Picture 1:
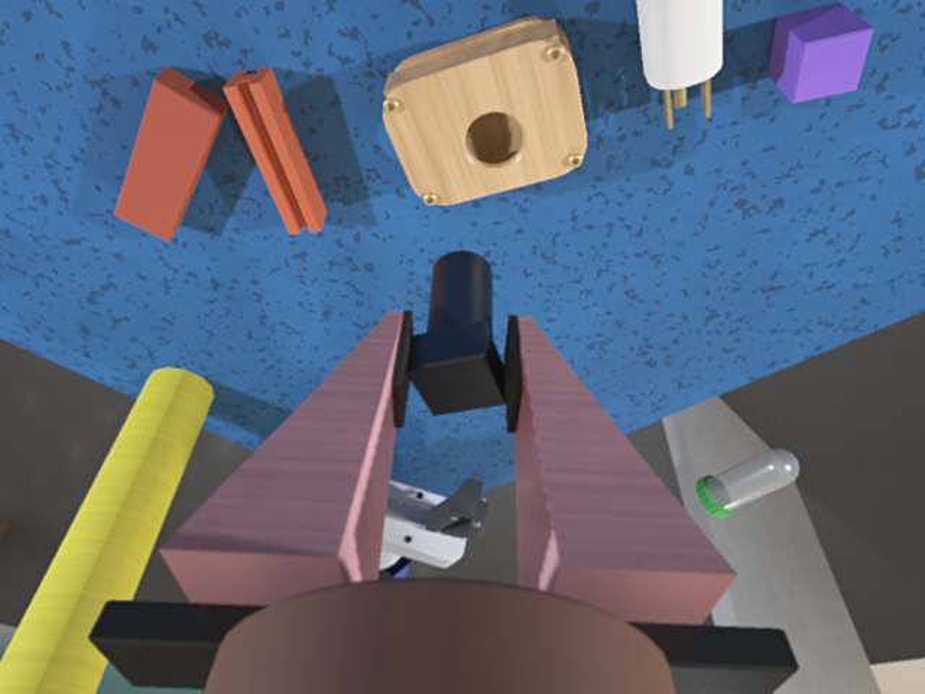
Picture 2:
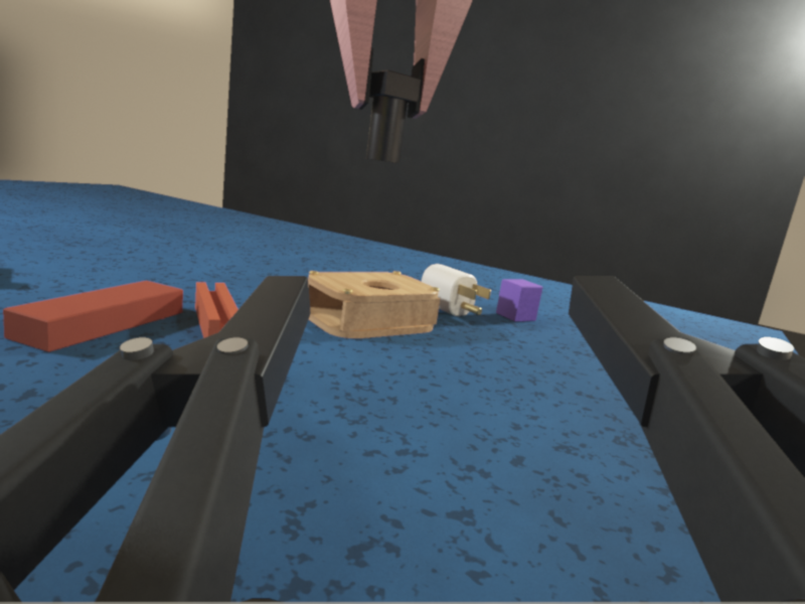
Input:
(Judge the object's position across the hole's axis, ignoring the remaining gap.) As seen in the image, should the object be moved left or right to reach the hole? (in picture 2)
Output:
Right
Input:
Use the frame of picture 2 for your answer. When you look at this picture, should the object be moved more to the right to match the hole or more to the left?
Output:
right
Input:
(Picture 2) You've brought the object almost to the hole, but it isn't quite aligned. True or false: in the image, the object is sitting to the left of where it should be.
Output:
True
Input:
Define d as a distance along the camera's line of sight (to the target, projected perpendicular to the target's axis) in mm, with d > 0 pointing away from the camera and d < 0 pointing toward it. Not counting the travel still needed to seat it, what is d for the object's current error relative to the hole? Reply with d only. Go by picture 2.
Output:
-7.9
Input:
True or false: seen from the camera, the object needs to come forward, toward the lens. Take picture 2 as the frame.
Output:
False
